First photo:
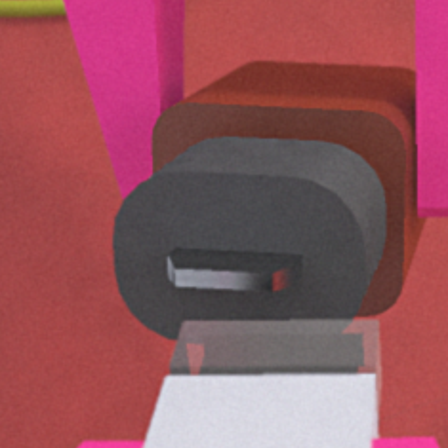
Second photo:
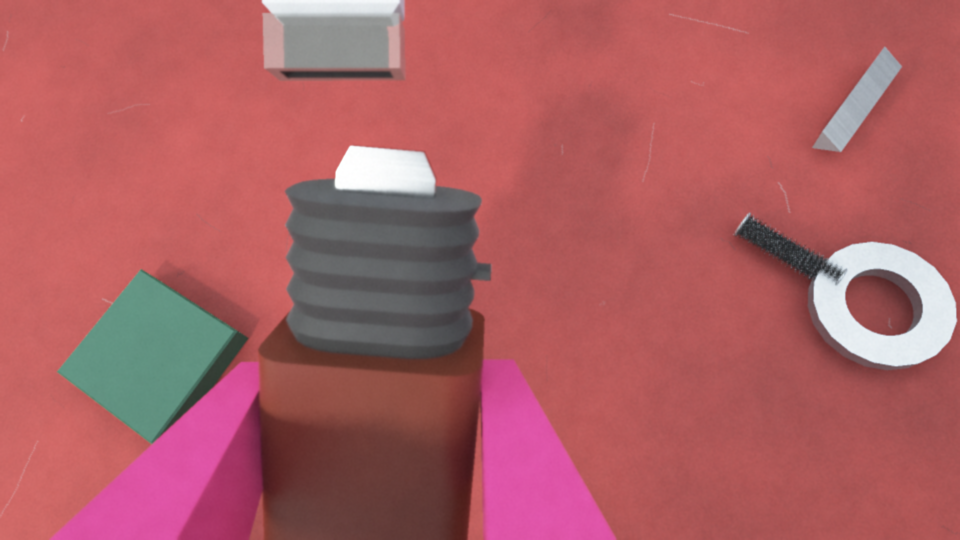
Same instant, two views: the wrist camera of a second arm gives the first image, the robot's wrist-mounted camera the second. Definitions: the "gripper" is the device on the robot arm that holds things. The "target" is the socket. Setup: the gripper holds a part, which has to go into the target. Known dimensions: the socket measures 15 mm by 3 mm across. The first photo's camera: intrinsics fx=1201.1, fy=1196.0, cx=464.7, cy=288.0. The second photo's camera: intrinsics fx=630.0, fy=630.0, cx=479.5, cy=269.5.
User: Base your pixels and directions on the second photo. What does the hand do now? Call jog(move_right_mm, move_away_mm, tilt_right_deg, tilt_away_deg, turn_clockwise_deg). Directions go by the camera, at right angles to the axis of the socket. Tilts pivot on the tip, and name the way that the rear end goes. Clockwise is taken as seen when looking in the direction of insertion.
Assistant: jog(-7.1, 2.8, 2, -15, 2)
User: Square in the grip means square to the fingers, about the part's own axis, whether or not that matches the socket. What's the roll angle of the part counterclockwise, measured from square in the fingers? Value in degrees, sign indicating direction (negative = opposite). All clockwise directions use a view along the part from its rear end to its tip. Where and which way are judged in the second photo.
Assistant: +2
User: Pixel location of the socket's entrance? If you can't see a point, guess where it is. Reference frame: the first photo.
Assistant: (284, 350)
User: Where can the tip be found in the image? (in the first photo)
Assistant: (224, 280)
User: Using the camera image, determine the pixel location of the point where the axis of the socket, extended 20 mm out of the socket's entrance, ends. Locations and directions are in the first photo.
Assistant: (302, 250)
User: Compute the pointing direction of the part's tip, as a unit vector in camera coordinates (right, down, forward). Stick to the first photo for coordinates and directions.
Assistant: [-0.06, 0.31, -0.95]
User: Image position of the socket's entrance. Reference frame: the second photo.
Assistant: (337, 74)
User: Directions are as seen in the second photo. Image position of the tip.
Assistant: (387, 148)
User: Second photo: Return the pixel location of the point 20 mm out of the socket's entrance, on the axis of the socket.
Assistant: (340, 209)
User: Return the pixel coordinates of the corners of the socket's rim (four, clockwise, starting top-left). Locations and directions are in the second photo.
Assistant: (284, 72), (386, 71), (389, 76), (290, 77)
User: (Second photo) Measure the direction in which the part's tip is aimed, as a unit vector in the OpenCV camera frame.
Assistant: [0.08, -0.95, -0.30]
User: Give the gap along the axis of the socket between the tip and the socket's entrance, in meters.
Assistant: 0.011
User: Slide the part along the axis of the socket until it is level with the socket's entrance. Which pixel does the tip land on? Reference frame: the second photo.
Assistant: (386, 71)
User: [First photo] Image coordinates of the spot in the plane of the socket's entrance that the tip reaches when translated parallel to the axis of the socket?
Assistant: (207, 338)
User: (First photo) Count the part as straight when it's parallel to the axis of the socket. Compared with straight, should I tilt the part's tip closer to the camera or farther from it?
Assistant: Farther from the camera.
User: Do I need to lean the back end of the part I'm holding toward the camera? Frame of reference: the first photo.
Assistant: Yes.
